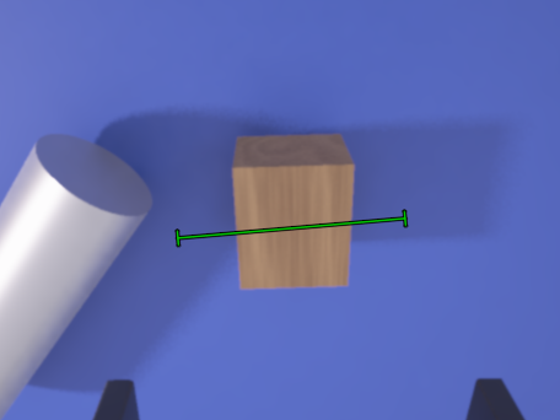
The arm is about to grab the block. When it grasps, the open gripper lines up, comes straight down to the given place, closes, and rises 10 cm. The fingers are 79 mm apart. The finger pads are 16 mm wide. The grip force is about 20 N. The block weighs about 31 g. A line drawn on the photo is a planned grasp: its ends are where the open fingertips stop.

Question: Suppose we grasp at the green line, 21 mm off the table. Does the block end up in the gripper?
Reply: Yes
